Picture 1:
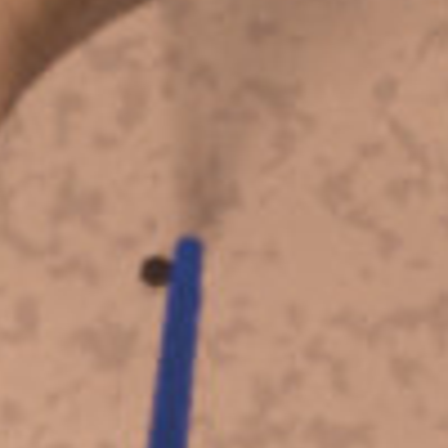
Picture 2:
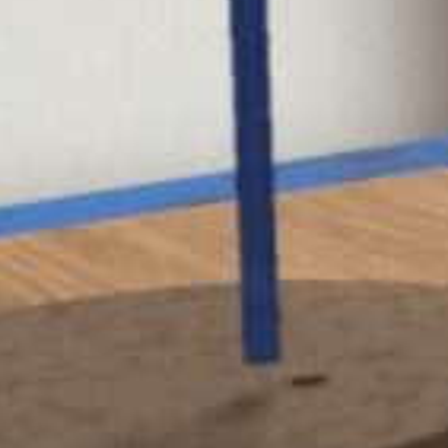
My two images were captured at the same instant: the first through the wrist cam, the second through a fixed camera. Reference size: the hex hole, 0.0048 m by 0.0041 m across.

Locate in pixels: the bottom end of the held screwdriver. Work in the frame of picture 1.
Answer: [189, 248]

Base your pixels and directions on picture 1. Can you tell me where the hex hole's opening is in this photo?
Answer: [157, 271]

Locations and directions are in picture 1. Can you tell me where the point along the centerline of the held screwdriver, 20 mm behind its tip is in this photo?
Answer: [180, 332]

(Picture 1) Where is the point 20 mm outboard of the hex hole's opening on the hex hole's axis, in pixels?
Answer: [150, 339]

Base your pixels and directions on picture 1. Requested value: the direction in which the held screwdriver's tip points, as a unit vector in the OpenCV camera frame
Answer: [0.03, -0.42, 0.91]

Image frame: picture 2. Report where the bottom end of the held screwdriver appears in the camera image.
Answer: [261, 362]

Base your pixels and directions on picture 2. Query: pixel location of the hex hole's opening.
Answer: [309, 381]

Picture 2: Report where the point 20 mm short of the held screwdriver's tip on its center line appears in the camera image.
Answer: [254, 168]

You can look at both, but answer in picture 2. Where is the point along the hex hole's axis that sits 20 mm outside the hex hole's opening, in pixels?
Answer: [292, 194]

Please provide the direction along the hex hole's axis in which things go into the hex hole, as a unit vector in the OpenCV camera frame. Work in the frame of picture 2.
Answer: [0.10, 0.93, 0.35]

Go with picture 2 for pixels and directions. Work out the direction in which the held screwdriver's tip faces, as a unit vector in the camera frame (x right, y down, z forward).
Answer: [0.05, 0.97, 0.26]

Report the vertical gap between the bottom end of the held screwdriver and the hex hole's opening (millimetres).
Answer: 3 mm

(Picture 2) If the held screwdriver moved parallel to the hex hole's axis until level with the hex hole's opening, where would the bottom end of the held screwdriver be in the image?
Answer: [264, 394]

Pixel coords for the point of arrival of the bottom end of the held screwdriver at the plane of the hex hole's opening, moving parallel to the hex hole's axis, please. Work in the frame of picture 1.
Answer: [189, 238]

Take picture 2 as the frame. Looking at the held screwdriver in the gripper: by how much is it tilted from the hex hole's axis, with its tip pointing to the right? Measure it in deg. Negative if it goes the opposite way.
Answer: -3.2

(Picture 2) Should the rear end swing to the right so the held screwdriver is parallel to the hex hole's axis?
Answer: no

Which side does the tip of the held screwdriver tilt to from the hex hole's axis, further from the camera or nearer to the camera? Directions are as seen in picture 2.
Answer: nearer

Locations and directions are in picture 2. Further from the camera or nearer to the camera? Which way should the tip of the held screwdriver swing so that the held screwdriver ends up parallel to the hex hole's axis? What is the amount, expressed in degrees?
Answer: further, 5.6°

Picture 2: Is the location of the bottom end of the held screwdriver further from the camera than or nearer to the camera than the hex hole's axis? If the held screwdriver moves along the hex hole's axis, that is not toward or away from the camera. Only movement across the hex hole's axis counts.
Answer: nearer

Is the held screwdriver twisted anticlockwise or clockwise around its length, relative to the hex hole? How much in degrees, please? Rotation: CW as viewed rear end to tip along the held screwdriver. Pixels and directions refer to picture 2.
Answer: Unclear from this view: probably between 26.0° clockwise and 8.0° anticlockwise. A closer look or another angle would help.

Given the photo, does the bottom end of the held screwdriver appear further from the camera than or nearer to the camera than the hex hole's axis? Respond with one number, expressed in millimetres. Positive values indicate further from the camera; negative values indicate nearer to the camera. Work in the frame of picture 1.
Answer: -5
